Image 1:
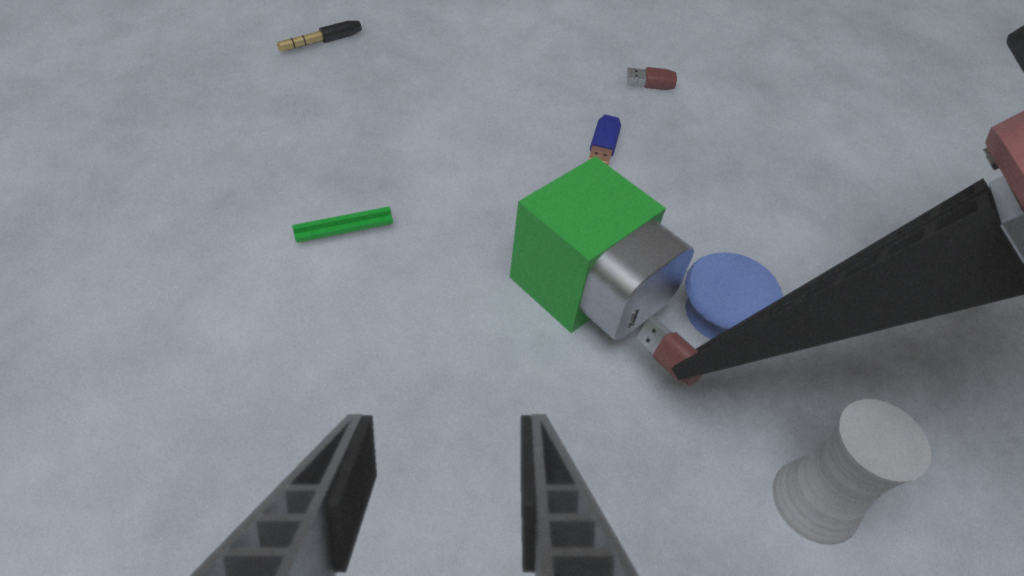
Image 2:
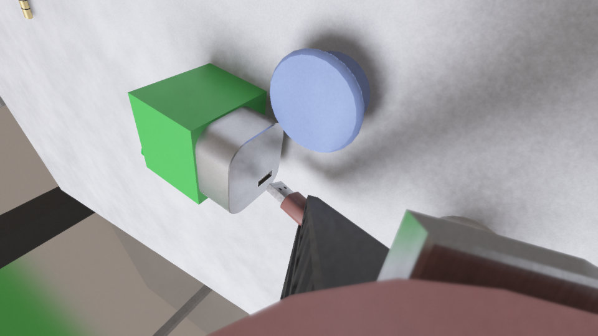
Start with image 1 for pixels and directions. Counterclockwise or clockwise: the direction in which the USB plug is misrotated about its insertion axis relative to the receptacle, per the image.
clockwise

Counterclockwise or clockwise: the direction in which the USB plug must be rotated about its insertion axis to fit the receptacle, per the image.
counterclockwise

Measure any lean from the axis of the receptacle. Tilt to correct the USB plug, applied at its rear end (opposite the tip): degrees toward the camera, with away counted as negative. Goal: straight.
-9°

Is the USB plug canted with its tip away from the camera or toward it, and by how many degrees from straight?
Tip away from the camera, 9°
